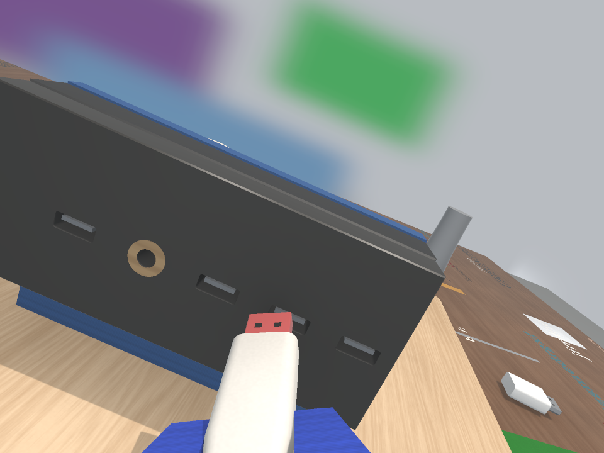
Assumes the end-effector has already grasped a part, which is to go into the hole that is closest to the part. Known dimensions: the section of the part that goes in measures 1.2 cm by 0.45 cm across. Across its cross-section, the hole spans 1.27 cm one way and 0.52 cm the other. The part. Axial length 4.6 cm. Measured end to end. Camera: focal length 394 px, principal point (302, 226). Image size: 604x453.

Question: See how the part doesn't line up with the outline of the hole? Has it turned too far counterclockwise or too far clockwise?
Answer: counterclockwise

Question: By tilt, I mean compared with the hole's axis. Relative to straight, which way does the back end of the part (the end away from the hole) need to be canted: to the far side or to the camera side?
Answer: Camera side

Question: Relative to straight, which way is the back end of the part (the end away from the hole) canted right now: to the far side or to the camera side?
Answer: Far side

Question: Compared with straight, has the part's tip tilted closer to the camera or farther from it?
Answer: Closer to the camera.

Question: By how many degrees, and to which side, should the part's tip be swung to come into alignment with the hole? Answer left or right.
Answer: 5 degrees, right

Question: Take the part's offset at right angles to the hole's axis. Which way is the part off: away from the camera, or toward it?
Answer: toward

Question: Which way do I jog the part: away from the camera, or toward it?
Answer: away

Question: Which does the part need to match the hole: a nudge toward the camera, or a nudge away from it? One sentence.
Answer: It needs a nudge away from the camera.

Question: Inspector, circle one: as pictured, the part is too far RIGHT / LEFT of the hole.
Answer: Left

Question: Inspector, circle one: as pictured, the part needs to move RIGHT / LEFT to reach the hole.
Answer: Right
